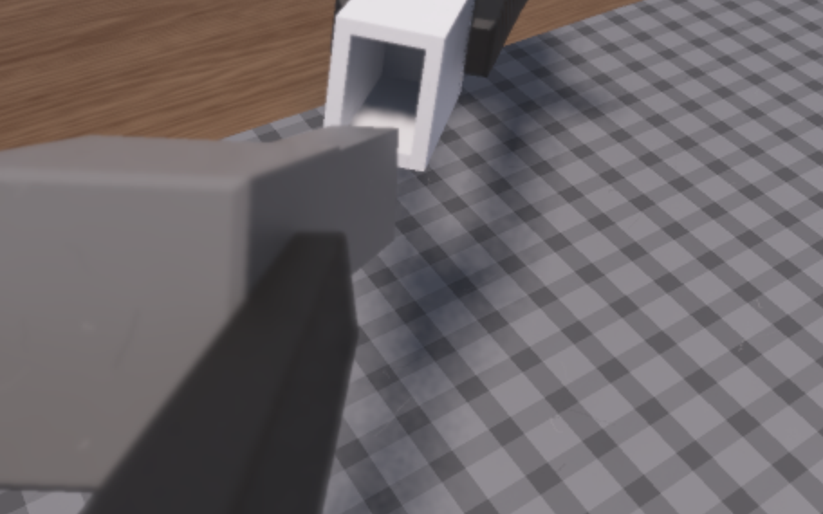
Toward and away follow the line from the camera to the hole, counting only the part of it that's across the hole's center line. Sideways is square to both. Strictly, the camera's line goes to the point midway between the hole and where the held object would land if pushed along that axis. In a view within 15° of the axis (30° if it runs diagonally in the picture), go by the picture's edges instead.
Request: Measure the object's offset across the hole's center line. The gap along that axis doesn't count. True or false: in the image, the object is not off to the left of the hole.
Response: True
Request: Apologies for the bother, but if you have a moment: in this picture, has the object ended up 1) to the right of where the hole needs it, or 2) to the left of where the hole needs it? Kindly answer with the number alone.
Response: 1
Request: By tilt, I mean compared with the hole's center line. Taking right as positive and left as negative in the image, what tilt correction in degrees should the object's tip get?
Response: -10°
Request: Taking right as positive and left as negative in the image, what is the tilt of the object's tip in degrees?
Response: 10°
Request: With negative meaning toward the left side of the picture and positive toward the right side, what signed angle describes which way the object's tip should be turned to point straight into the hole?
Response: -10°
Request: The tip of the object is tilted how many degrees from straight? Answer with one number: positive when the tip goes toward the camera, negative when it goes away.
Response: -19°
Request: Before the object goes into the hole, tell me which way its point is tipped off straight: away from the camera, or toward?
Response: Away
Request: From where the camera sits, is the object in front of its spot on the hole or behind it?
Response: behind
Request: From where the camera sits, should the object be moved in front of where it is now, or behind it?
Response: in front
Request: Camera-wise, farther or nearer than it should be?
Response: Farther
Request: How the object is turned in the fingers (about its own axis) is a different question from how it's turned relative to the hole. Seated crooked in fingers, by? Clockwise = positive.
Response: +3°
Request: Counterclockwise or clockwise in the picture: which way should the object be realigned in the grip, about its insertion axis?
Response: counterclockwise
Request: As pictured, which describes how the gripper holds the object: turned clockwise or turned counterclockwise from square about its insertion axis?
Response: It's held turned clockwise from square.
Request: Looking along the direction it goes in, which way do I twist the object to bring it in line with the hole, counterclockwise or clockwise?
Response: Twist it 9° clockwise.
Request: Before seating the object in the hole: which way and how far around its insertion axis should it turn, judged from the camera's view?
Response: clockwise 9°
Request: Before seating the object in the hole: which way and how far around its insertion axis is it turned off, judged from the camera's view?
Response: counterclockwise 9°
